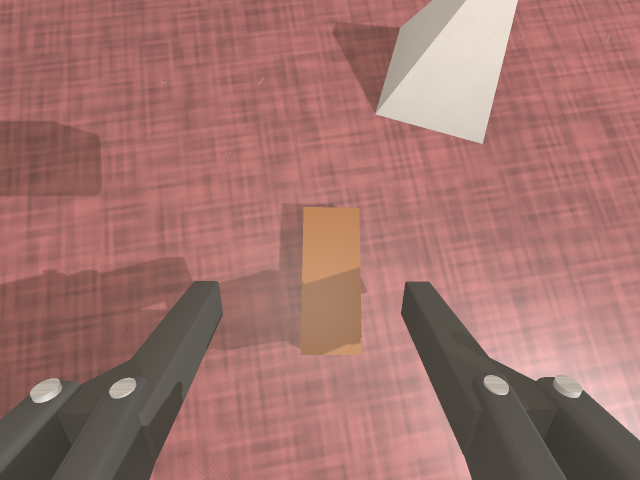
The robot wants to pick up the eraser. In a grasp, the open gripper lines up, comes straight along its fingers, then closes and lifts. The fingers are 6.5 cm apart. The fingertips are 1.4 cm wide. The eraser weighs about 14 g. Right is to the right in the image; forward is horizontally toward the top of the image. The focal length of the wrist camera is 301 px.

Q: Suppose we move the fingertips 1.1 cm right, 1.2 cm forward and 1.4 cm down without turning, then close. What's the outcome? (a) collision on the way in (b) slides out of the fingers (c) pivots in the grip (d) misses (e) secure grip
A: e
